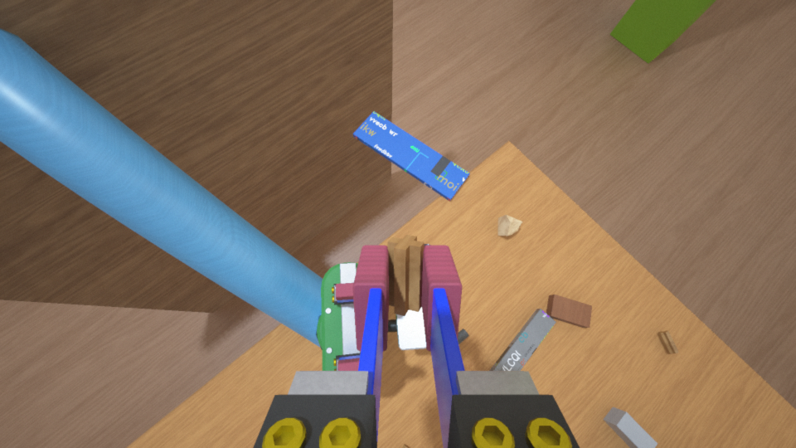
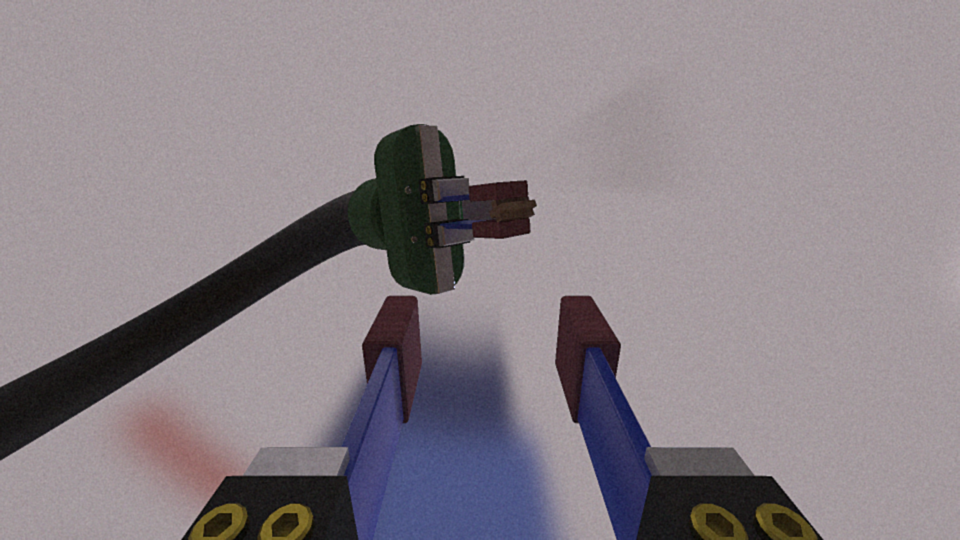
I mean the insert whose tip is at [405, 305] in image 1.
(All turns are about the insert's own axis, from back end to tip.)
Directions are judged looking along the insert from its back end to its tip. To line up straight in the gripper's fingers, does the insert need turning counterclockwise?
yes
